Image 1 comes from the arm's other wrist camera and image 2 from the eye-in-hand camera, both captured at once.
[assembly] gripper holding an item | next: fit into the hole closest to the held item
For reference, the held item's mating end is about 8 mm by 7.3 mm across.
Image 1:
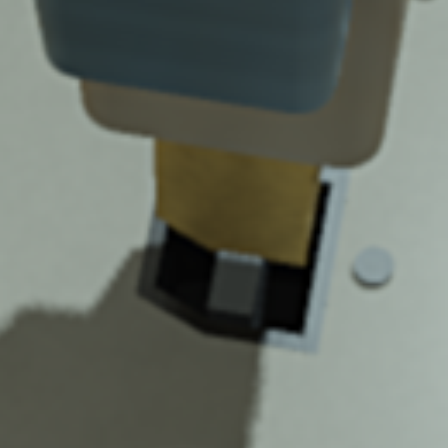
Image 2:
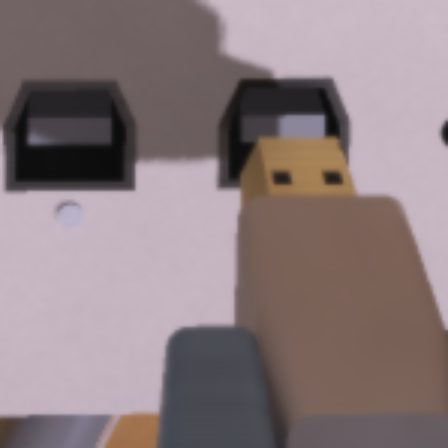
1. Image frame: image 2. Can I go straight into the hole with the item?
Yes. It's lined up and straight, so push it straight in.
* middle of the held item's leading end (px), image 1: [242, 178]
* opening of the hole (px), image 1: [241, 246]
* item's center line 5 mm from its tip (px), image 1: [244, 125]
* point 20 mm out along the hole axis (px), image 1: [250, 29]
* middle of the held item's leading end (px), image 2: [295, 181]
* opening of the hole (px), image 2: [284, 133]
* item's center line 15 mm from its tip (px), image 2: [323, 304]
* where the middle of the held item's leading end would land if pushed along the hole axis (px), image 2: [283, 132]
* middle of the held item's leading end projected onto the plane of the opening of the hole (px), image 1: [239, 247]
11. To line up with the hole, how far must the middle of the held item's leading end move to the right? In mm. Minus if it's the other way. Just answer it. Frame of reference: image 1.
0.1
